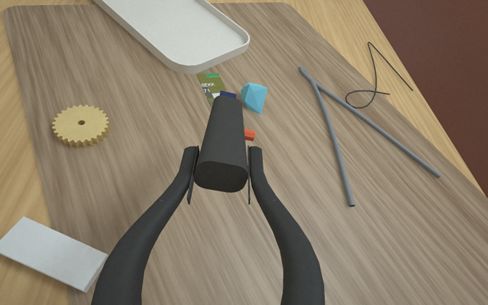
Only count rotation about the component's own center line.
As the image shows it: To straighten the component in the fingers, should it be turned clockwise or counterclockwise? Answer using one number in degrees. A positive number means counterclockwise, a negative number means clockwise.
15

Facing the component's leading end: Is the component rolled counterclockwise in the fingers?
Yes
